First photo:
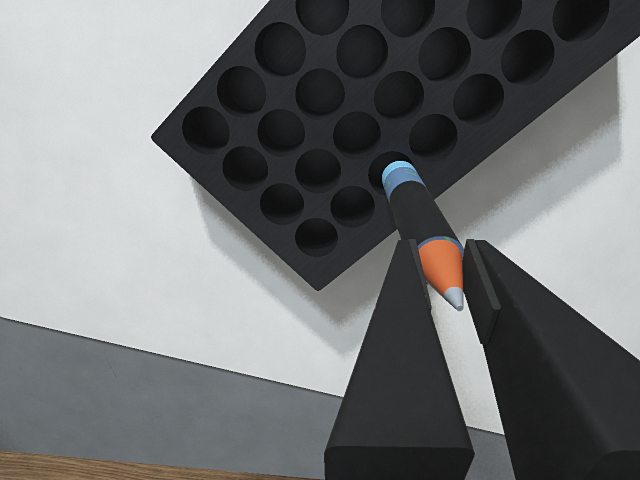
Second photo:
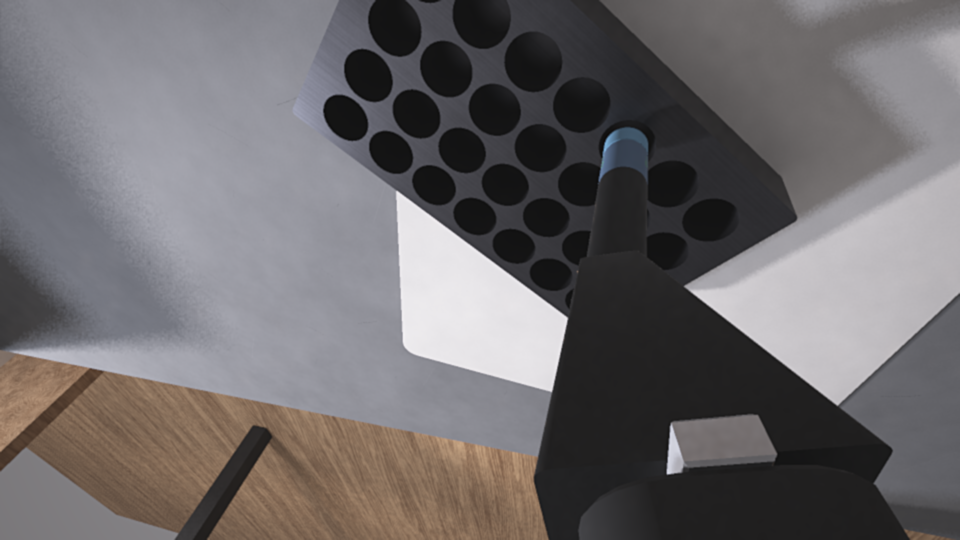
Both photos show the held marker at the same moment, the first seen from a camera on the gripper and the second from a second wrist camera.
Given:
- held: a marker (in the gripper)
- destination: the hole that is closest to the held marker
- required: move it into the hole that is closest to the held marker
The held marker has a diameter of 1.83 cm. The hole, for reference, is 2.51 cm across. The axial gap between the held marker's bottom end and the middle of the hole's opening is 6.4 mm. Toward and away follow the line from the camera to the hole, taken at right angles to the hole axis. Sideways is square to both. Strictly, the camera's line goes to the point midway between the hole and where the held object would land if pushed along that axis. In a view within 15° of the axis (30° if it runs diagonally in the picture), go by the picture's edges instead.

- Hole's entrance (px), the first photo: (391, 174)
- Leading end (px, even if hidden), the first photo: (399, 177)
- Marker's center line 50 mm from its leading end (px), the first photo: (415, 211)
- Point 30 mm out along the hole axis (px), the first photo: (398, 192)
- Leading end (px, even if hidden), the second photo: (626, 146)
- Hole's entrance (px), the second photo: (626, 146)
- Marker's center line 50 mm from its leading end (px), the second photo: (620, 208)
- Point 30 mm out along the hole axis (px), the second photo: (624, 180)
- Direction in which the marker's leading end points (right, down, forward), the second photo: [0.26, -0.64, 0.72]
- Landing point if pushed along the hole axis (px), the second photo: (626, 139)
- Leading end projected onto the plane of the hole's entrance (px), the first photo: (397, 173)

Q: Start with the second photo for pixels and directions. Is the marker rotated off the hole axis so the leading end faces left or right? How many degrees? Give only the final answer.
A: 0 degrees

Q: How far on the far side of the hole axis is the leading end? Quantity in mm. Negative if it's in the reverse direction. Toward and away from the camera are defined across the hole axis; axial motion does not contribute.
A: -3.2

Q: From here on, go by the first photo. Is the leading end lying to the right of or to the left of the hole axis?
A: Right
